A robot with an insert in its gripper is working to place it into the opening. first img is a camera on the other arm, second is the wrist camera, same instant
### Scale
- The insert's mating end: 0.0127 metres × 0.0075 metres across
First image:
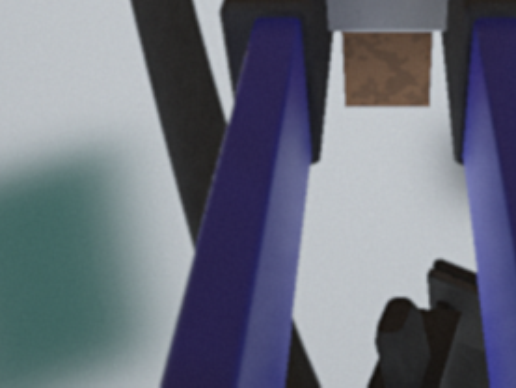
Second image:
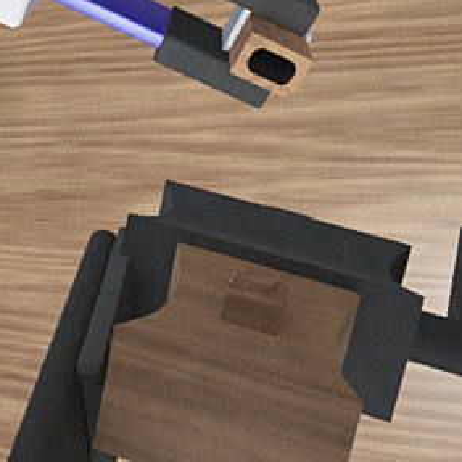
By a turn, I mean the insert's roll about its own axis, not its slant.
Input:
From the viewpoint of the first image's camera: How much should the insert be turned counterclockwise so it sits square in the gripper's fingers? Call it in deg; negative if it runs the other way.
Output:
-12
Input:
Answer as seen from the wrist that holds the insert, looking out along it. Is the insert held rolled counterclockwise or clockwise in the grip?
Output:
clockwise
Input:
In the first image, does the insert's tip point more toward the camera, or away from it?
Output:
toward
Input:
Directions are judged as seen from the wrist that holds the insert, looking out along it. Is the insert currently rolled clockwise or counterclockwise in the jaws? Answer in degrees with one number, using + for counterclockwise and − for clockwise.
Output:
-12
